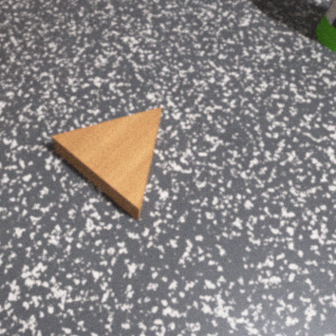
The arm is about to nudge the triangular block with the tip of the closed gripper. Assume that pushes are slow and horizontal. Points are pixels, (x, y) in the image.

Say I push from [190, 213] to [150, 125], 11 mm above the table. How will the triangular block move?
It slides, and turns counterclockwise by about 20° (seen from above).

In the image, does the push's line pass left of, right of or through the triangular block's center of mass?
Right of it

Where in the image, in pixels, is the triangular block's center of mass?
[117, 155]
